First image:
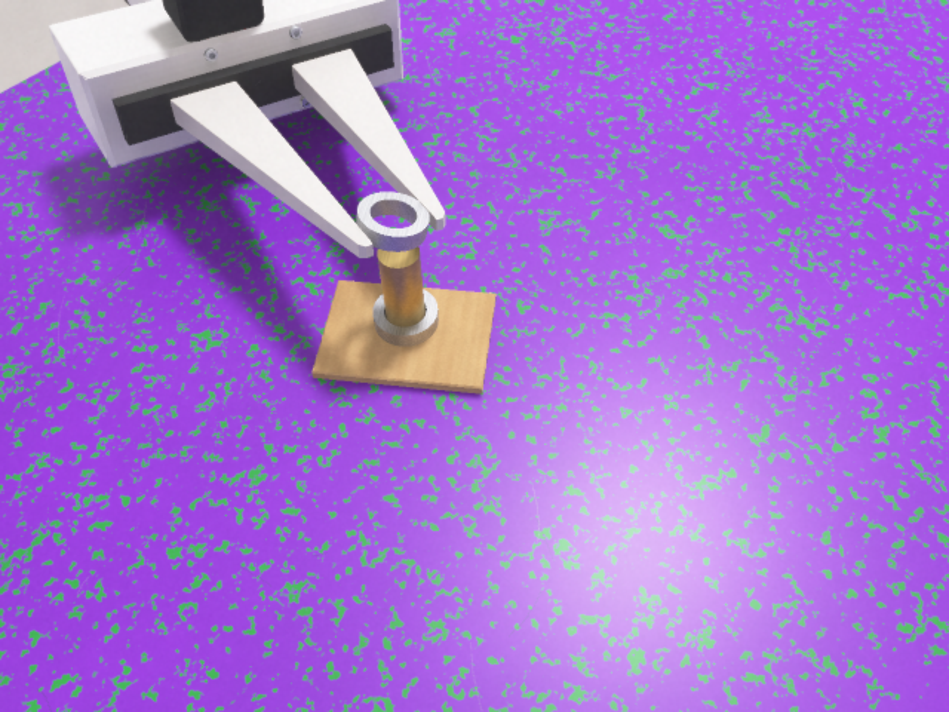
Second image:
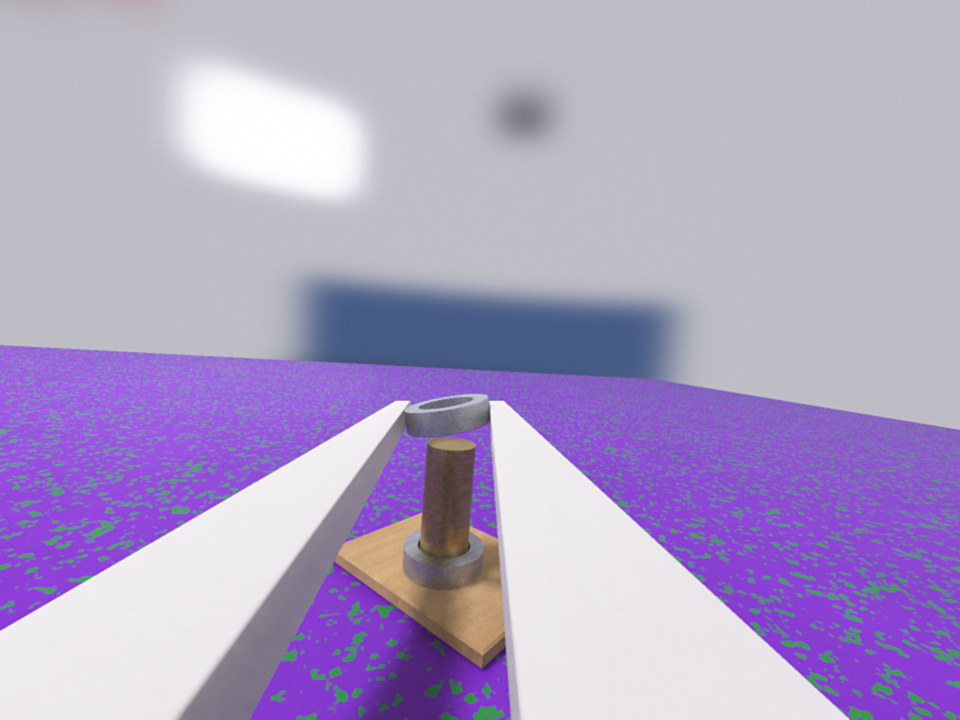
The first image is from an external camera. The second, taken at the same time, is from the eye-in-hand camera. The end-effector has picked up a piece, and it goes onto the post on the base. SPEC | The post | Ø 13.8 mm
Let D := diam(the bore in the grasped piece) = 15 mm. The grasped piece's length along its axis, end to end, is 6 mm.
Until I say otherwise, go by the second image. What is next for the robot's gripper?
Tilt the piece's rear end 13° right, pivoting on its leading end. Move the piece 0.8 mm right and 4.7 mm away from the camera. Then slide it straight on.
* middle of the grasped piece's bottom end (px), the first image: x=391, y=229
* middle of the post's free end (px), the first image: x=398, y=252
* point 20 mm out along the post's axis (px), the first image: x=393, y=206
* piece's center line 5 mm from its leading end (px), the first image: x=393, y=217
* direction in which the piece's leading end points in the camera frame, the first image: [-0.18, 0.69, 0.71]
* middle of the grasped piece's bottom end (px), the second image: x=449, y=425
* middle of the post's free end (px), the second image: x=451, y=443
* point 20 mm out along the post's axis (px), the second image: x=456, y=373
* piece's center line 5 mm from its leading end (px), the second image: x=446, y=407
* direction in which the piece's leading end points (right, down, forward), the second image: [0.15, 0.99, 0.06]
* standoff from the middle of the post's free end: 6.1 mm
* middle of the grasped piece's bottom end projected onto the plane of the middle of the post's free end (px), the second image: x=448, y=447
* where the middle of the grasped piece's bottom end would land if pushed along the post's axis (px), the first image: x=393, y=242

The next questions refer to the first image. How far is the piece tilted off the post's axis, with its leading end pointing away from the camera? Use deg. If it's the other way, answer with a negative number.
-6

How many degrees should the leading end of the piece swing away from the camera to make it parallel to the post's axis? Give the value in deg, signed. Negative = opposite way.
6
